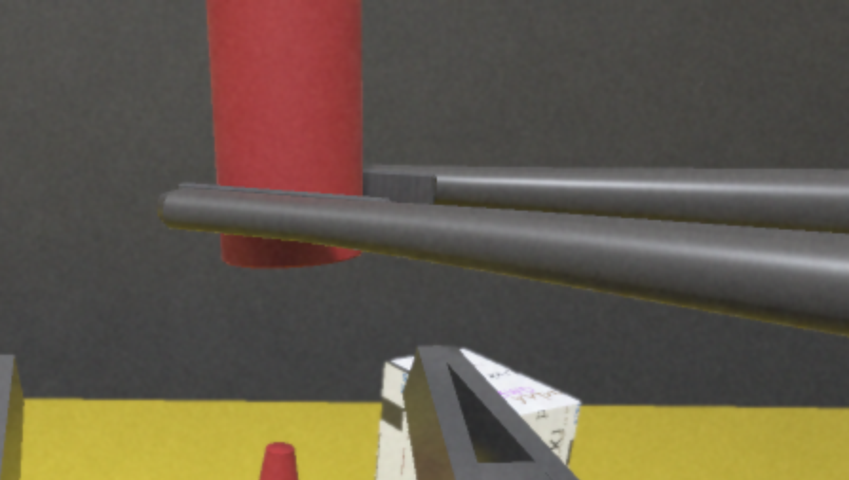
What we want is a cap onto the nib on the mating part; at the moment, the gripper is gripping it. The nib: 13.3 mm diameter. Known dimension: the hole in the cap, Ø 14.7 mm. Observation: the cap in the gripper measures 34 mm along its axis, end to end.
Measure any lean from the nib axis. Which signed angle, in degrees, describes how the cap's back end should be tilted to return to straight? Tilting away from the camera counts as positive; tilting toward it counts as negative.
-4°
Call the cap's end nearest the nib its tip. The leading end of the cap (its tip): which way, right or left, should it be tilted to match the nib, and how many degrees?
Left, 4°
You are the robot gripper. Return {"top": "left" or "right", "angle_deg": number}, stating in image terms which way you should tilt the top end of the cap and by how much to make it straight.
{"top": "right", "angle_deg": 4}
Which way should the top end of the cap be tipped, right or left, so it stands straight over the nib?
It should be tipped right.
